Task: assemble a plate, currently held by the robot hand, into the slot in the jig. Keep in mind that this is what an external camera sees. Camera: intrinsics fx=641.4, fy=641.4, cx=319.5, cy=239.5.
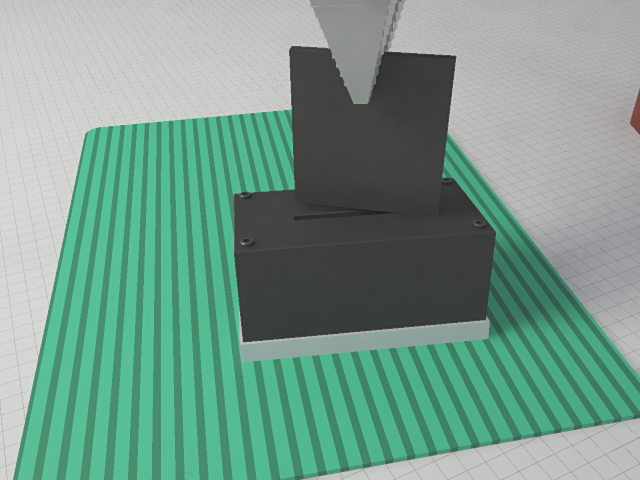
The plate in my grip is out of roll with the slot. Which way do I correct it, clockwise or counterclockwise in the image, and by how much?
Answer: Counterclockwise, by 19°.
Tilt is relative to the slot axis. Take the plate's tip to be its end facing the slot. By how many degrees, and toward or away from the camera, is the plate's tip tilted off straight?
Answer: 8 degrees, away from the camera.
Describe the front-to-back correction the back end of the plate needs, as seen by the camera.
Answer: Leaning away from the camera
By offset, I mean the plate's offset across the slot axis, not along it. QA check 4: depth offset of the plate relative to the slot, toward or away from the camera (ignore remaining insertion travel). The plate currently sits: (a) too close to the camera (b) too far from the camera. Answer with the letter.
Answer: b
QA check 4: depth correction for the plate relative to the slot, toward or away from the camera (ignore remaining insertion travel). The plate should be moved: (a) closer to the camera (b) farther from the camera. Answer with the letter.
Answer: a
